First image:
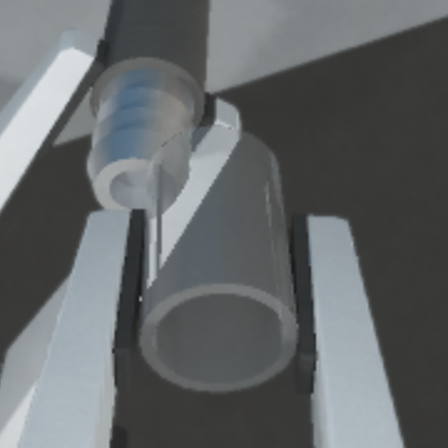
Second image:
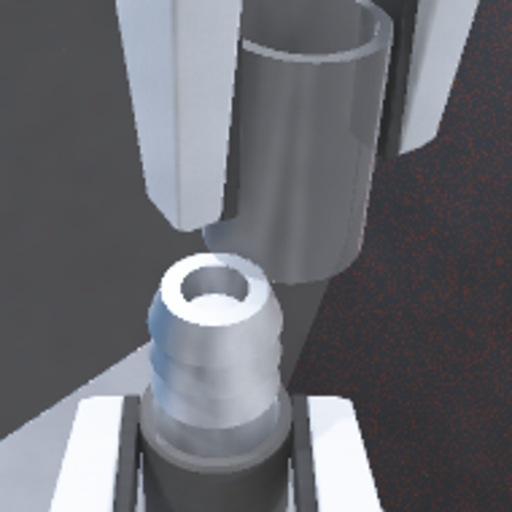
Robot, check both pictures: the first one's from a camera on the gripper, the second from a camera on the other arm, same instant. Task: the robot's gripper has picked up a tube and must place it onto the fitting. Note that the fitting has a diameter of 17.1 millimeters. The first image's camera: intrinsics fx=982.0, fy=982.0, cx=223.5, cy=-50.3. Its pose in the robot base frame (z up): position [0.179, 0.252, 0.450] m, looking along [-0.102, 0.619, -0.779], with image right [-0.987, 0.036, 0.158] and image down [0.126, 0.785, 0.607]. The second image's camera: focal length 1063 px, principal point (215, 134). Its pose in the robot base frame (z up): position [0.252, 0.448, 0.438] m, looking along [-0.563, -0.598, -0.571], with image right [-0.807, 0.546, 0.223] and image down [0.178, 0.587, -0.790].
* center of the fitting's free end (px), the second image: (214, 287)
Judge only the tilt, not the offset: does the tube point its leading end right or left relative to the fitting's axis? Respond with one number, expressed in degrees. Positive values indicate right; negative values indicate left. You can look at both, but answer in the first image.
-3
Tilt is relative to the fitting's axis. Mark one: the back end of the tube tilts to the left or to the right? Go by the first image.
right
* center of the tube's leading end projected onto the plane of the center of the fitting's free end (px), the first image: (213, 173)
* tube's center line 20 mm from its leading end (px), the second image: (294, 101)
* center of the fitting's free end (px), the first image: (135, 190)
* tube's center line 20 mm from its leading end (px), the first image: (217, 274)
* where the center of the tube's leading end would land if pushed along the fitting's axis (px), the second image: (281, 237)
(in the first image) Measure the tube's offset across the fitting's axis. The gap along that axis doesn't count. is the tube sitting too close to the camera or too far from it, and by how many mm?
too close to the camera, 4.9 mm
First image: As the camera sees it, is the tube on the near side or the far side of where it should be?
the near side
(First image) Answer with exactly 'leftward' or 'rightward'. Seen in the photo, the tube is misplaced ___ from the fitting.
rightward
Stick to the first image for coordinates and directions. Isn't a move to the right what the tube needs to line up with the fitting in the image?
No
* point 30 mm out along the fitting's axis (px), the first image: (114, 346)
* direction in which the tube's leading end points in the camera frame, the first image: [-0.04, -0.49, 0.87]
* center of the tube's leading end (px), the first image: (213, 176)
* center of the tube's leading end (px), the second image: (281, 232)
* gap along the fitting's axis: 0.7 mm
